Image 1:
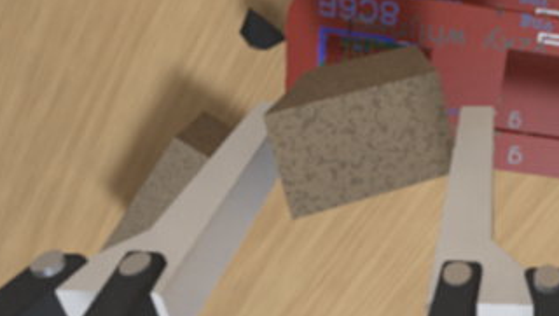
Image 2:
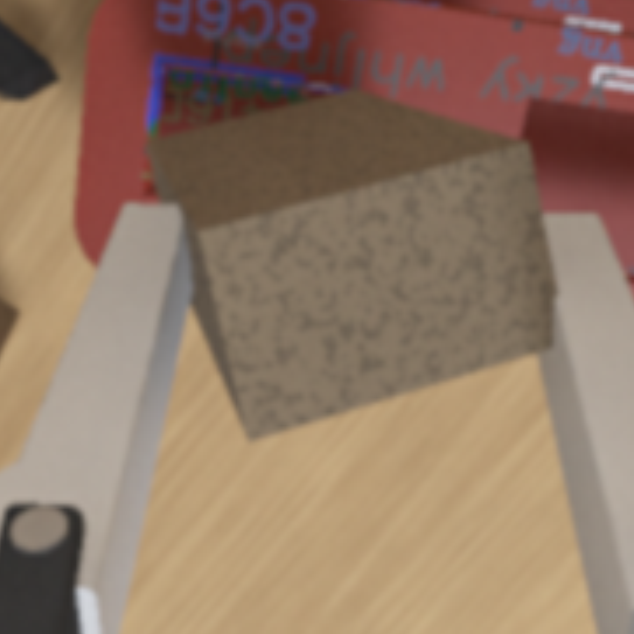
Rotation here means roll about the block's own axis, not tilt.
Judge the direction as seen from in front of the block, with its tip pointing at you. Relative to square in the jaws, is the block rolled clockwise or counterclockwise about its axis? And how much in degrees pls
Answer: clockwise, 14°
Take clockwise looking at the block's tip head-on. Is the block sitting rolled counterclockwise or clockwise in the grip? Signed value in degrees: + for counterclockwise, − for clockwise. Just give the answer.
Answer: -14
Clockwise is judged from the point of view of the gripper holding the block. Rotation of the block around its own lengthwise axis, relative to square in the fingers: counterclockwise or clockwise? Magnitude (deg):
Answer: counterclockwise, 14°
